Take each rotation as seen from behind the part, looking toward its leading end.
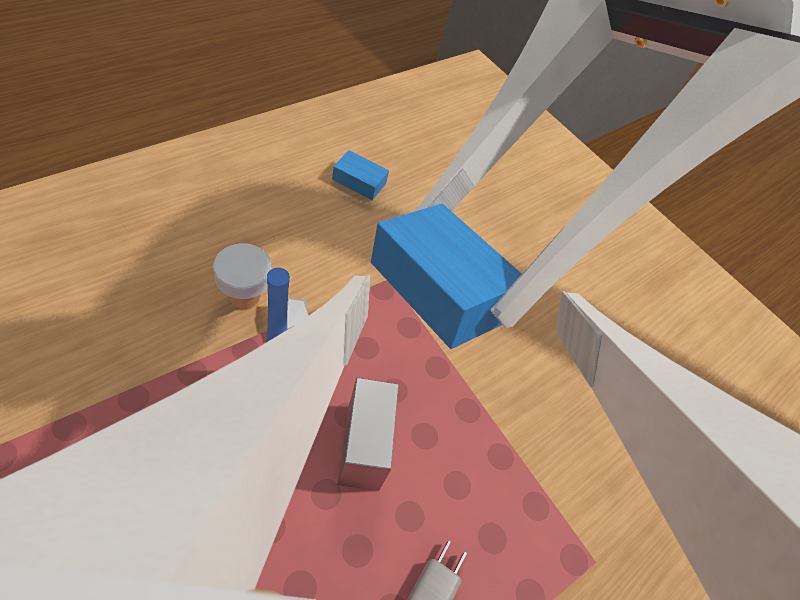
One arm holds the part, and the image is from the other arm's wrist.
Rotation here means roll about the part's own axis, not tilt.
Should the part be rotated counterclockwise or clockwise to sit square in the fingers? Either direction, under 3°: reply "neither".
clockwise
